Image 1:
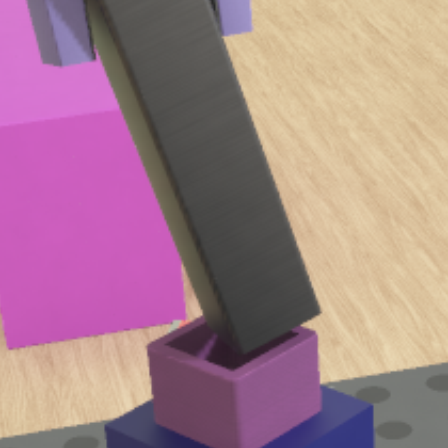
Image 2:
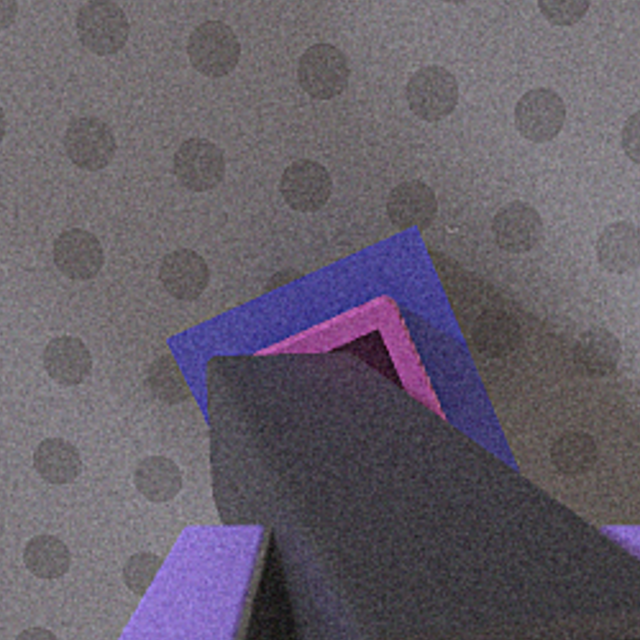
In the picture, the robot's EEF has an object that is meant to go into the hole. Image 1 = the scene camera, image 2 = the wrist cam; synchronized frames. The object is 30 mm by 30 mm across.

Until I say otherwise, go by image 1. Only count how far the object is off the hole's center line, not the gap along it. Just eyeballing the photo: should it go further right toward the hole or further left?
It should go further left.

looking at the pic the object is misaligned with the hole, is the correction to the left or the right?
to the left

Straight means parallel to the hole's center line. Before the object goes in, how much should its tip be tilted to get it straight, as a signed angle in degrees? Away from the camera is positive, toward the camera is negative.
-2°

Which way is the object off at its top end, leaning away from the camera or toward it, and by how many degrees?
Toward the camera, 2°

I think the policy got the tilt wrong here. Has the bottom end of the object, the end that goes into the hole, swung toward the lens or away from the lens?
away

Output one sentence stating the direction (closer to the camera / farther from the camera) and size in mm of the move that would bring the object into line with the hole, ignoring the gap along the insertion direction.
Move it 3.3 mm closer to the camera.

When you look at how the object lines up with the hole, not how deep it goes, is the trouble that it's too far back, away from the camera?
Yes

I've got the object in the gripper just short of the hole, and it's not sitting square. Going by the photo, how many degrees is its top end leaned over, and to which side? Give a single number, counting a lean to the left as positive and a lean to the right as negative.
15°

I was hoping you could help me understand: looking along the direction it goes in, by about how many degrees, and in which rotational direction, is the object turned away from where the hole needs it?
24° clockwise

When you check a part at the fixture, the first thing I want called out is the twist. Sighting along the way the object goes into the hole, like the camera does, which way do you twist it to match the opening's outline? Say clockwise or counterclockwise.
counterclockwise

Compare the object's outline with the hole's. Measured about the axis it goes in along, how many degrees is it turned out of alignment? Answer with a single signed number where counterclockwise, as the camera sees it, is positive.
-24 degrees
